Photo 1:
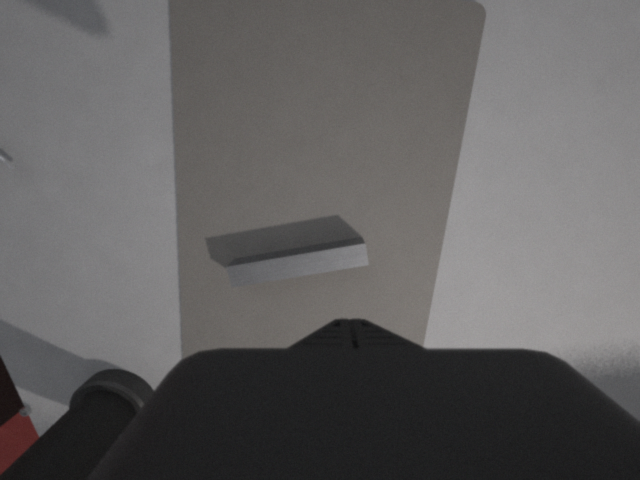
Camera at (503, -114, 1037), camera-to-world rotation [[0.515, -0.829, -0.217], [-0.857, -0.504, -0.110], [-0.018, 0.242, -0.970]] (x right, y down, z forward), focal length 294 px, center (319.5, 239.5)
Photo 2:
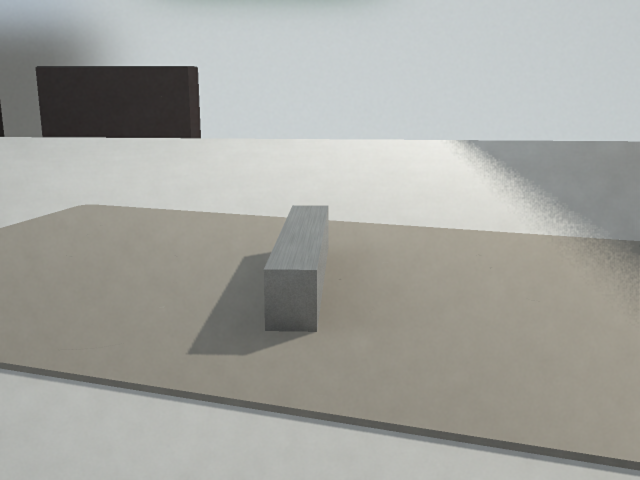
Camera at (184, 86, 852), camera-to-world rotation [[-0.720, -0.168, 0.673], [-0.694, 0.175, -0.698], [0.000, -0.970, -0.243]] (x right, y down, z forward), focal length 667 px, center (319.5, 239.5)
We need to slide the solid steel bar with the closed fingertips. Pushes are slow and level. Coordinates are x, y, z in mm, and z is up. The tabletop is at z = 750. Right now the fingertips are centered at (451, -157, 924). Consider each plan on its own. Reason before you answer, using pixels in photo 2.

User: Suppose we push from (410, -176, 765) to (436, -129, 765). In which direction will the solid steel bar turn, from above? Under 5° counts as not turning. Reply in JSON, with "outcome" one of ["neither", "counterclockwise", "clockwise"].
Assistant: Center of mass: (302, 256)
Path: (355, 240) to (256, 247)
Looking along the push, its line passes 17 mm right of the center of mass.
Pushing on the right turns it counterclockwise.
Answer: {"outcome": "counterclockwise"}

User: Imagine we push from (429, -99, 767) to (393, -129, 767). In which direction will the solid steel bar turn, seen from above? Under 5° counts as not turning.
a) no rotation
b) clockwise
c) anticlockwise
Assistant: Center of mass: (302, 256)
Path: (217, 257) to (318, 259)
Looking along the push, its line passes 19 mm right of the center of mass.
Pushing on the right turns it counterclockwise.
Answer: c

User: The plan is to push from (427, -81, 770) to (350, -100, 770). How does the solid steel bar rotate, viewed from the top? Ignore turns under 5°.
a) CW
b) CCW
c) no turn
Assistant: Center of mass: (302, 256)
Path: (188, 261) to (344, 289)
Looking along the push, its line passes 52 mm right of the center of mass.
Pushing on the right turns it counterclockwise.
Answer: b
